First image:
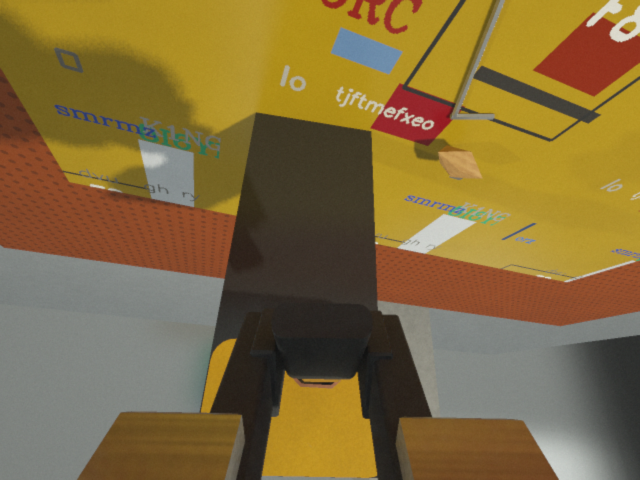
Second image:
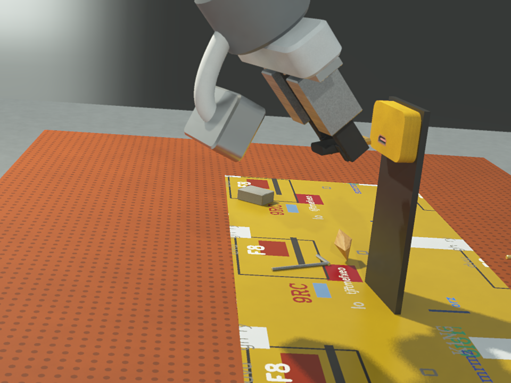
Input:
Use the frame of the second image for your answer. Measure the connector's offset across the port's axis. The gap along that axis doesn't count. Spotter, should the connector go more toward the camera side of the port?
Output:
No

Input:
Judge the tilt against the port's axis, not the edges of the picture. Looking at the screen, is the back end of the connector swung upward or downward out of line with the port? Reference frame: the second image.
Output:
downward

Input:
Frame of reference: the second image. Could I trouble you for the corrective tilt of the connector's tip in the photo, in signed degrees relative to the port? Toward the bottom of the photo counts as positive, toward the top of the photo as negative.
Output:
+11°

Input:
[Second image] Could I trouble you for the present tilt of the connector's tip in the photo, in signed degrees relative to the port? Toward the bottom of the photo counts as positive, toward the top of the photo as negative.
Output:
-11°

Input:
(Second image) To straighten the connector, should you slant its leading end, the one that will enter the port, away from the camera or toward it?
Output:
toward
